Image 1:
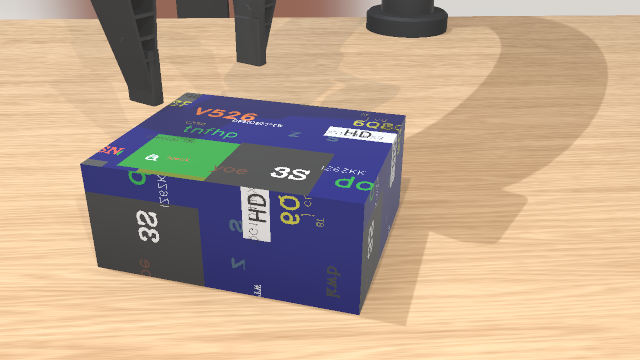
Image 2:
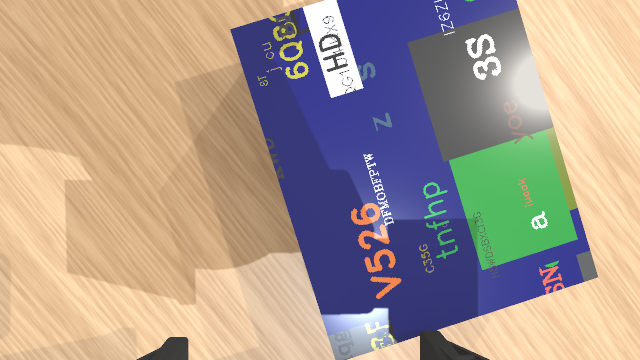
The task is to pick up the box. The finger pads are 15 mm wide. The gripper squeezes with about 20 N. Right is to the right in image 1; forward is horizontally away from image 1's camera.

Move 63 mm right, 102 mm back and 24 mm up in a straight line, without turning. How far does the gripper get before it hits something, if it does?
All the way
